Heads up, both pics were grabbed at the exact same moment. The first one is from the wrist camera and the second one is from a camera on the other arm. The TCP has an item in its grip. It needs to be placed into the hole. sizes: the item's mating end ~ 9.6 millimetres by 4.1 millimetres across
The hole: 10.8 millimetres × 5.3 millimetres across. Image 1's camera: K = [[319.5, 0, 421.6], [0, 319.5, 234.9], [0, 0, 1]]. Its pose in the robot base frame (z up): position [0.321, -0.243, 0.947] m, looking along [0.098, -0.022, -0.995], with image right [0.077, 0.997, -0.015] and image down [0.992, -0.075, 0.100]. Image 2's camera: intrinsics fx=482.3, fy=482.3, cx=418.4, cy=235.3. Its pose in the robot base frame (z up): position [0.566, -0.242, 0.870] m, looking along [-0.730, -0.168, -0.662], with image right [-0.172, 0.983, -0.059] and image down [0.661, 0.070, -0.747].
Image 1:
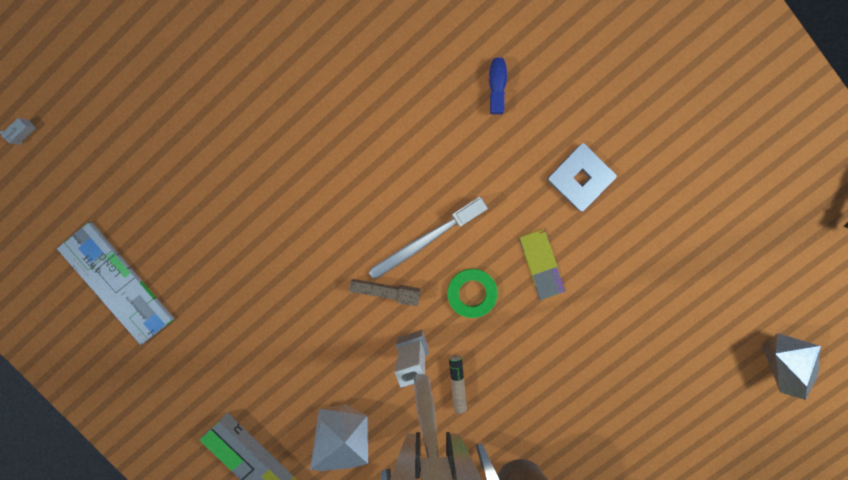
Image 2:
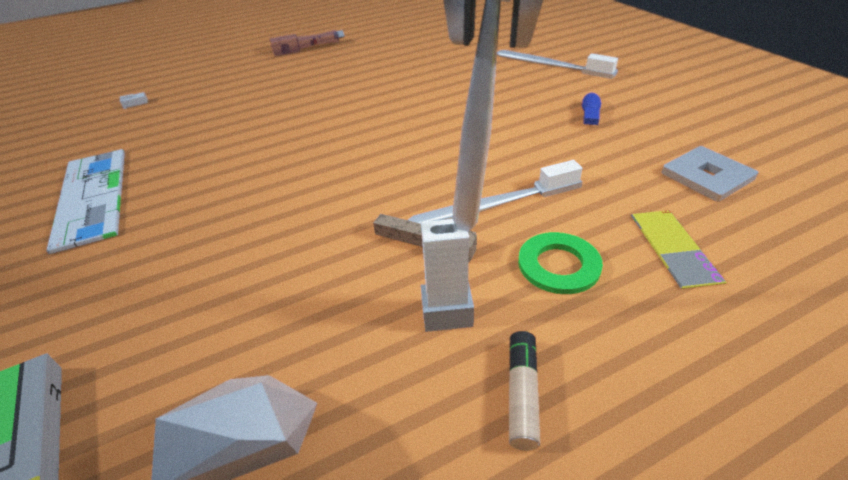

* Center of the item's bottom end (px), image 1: [420, 375]
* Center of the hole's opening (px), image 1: [409, 376]
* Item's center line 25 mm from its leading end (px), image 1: [423, 395]
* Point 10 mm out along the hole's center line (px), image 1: [408, 385]
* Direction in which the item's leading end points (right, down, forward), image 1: [-0.07, 0.00, 1.00]
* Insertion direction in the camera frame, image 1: [0.01, -0.10, 0.99]
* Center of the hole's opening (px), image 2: [444, 228]
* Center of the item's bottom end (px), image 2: [463, 228]
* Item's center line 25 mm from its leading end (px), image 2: [471, 169]
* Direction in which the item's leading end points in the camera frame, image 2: [-0.05, 0.80, 0.60]
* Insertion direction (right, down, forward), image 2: [0.06, 0.75, 0.66]
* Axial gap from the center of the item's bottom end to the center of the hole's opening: 1 mm
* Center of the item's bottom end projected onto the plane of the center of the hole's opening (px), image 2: [463, 229]
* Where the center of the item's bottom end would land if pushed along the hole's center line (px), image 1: [420, 375]
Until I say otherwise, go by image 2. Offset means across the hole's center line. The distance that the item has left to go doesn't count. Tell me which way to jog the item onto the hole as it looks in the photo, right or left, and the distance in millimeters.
Left, 7 millimeters
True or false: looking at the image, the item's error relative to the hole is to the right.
True
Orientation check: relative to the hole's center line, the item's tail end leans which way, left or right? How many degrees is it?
6° right
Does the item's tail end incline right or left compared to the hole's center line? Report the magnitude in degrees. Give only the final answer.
6° right
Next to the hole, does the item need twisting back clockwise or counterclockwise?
counterclockwise
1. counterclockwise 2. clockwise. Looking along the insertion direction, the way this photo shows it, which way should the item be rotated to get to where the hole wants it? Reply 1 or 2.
1
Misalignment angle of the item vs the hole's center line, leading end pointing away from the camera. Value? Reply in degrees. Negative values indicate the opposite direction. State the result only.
-5
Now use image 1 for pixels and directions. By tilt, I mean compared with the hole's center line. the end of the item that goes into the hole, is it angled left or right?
left
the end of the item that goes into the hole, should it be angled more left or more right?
right
